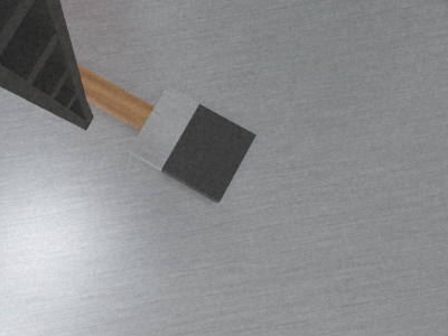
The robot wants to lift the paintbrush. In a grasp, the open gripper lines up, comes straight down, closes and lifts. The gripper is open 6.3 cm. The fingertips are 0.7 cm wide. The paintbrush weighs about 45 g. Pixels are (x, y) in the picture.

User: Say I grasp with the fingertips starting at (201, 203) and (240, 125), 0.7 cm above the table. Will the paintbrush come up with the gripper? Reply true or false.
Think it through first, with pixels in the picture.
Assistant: Way in: clear.
The fingers overlap it by 0.5 cm from their tips.
Width at the pads: 5.3 cm
Once gripped, the pads press on it head-on.
Weight: about 45 g
Center of mass: (157, 125), 5.2 cm horizontally from the middle of where it's gripped
The pads can hold that.
Answer: true
